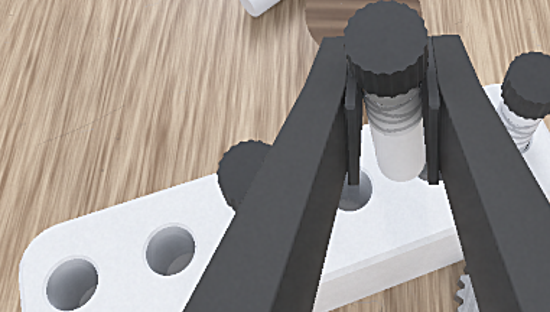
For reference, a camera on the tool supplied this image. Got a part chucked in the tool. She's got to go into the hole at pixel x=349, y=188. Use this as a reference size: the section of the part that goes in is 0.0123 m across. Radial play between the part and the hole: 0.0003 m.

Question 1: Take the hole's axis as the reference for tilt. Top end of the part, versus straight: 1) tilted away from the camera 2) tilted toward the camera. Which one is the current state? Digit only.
2
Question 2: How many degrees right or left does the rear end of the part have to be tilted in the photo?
7° right.
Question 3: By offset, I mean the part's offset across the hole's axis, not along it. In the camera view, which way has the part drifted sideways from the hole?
To the right
